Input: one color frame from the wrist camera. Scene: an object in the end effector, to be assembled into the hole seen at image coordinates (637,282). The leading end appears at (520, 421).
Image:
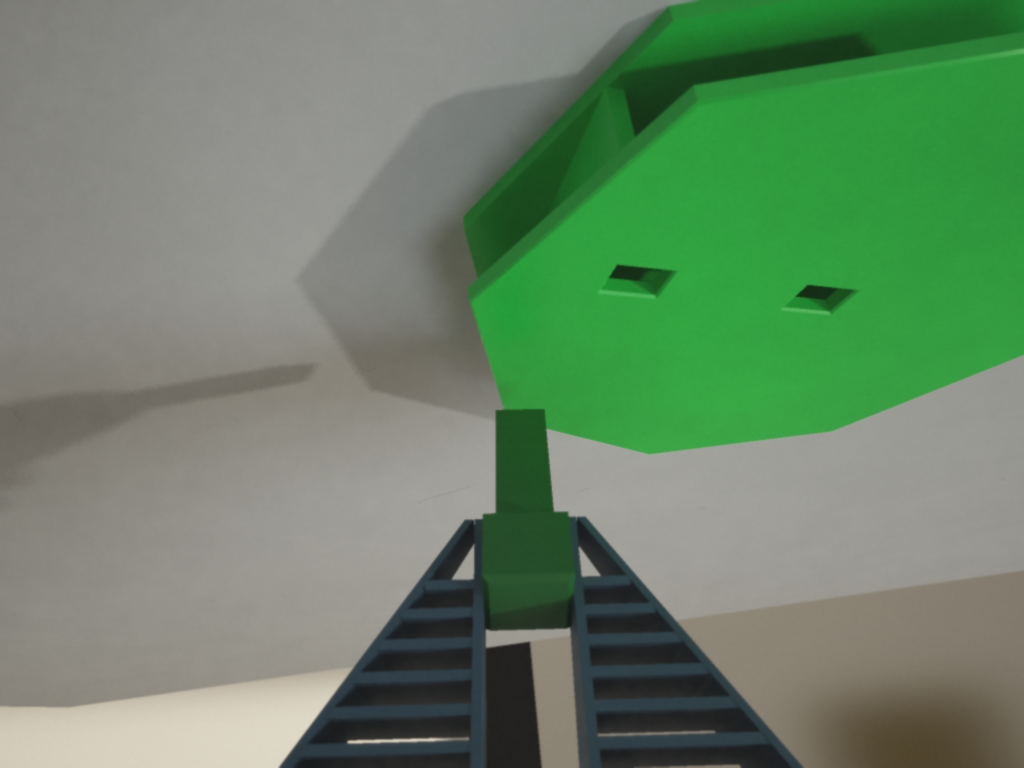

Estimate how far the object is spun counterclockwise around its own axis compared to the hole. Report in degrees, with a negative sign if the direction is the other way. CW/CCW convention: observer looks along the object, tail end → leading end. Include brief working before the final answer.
Across its leading end, its midline runs from (495, 421) to (544, 420)
Matched to the hole, that would run from (496, 416) to (543, 425)
So it's rolled about 15° counterclockwise
Final answer: +15
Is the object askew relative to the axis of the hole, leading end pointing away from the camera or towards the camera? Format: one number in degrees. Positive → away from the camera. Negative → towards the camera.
+25
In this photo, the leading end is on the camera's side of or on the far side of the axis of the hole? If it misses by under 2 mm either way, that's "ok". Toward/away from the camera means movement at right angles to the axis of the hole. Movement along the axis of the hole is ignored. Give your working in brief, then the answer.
Leading end at (520, 421), hole at (637, 282)
Gap along the axis ≈ 10.2 mm
Pushed straight in, it lands at (515, 378)
Its miss has a component of 76.2 px away from the camera
Scale that way ≈ 2.61 px/mm
Offset = 76.2 / 2.61 = 29.2 mm
Final answer: Far side
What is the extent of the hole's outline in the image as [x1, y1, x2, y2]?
[600, 266, 674, 297]
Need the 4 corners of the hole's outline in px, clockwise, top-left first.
(617, 266), (674, 272), (655, 297), (600, 292)
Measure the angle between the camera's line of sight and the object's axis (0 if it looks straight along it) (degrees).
40 degrees
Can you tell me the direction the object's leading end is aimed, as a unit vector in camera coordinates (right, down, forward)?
[-0.02, -0.60, 0.80]
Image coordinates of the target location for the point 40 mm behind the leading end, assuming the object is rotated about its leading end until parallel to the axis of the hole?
(539, 617)
